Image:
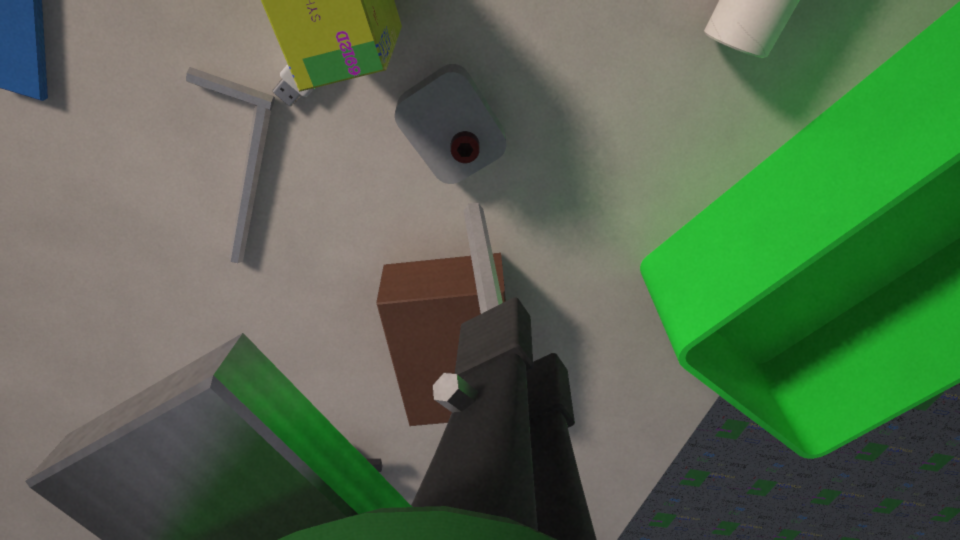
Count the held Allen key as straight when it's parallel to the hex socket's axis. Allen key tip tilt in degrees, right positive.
-6
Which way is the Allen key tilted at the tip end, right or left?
Left
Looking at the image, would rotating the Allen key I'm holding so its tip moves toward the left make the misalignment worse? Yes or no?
Yes
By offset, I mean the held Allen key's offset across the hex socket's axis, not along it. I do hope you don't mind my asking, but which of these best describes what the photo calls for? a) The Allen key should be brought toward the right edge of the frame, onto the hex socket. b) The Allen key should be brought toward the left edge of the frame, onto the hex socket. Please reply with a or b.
b
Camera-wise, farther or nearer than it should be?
Nearer
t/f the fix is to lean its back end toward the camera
true
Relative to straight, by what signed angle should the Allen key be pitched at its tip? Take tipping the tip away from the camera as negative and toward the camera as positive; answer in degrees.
-10°
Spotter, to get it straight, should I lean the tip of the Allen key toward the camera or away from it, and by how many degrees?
Away from the camera, 10°
